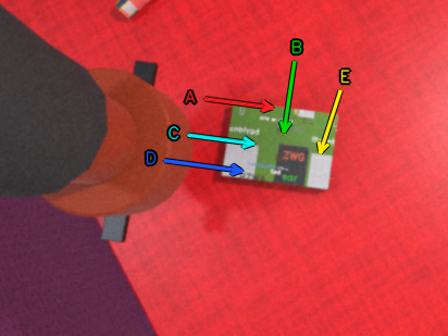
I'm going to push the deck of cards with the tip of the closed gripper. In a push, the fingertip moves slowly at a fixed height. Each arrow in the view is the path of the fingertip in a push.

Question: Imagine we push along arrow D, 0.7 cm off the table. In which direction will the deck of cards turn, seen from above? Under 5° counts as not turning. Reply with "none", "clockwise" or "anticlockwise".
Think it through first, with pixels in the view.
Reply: The push goes from (165, 160) to (241, 170).
In the view, it goes mostly right.
The center of mass is at (281, 145).
The push's line passes below the center of mass.
Pushing right, below the center of mass, turns it counterclockwise.
Answer: anticlockwise
